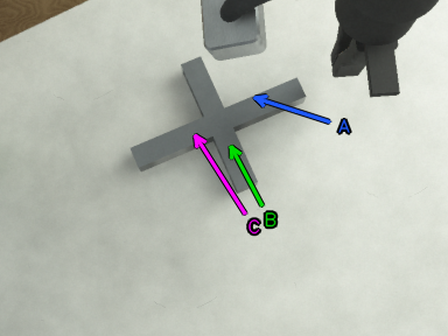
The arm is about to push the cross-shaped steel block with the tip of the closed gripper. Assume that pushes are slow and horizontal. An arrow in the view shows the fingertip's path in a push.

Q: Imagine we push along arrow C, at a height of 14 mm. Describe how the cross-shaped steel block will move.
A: It slides, and turns clockwise by about 25° (seen from above).
